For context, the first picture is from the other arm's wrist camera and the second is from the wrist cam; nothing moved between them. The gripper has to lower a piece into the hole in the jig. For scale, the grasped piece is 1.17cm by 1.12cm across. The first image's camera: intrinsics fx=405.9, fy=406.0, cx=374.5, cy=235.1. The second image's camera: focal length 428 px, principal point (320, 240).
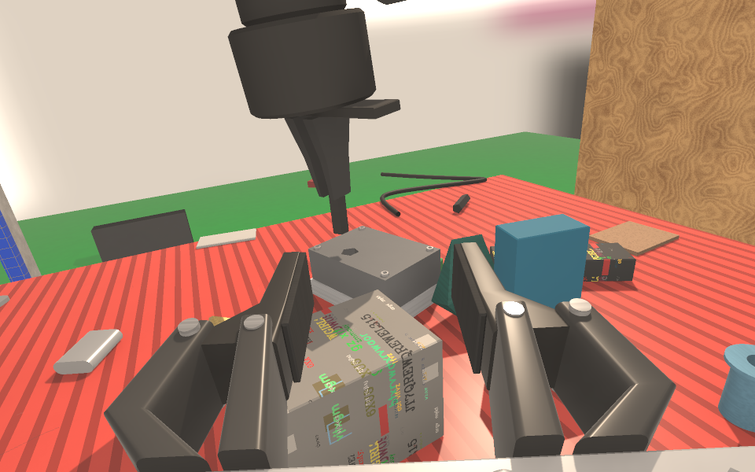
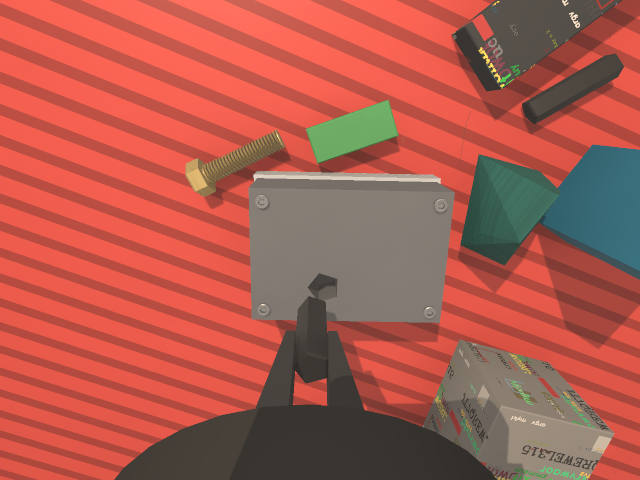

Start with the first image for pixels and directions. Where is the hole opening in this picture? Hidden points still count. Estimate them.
(349, 251)
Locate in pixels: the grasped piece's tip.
(341, 232)
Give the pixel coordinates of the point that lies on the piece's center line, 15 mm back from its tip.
(338, 213)
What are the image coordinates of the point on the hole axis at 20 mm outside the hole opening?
(347, 227)
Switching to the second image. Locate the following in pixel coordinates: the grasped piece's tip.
(313, 308)
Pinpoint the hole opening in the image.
(323, 287)
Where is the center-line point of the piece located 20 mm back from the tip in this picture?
(312, 332)
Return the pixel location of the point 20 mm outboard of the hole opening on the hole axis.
(324, 307)
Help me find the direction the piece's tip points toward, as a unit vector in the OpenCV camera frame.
[-0.01, -0.28, 0.96]
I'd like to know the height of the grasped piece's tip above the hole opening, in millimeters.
16.1 mm
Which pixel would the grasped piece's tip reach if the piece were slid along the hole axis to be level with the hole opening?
(313, 292)
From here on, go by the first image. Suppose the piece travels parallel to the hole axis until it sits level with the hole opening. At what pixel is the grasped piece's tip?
(343, 251)
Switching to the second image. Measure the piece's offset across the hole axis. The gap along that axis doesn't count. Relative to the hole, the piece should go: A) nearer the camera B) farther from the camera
A
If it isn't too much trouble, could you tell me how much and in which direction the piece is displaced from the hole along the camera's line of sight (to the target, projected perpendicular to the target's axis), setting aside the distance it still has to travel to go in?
2.2 mm away from the camera
